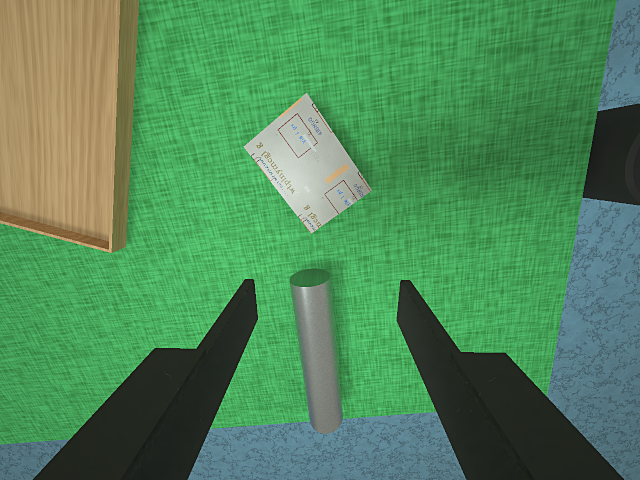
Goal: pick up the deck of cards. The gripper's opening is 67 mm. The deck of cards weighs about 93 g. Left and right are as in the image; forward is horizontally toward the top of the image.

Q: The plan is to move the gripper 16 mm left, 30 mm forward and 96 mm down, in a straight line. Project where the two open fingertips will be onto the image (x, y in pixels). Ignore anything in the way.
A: (266, 203) and (348, 203)

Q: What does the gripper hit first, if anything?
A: Nothing

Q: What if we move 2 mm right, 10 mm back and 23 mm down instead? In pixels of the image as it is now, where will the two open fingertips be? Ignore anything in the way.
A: (271, 293) and (387, 294)

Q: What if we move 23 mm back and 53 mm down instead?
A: (279, 287) and (374, 288)

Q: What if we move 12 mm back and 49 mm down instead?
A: (277, 276) and (375, 277)

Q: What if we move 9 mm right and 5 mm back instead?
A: (275, 308) and (414, 309)
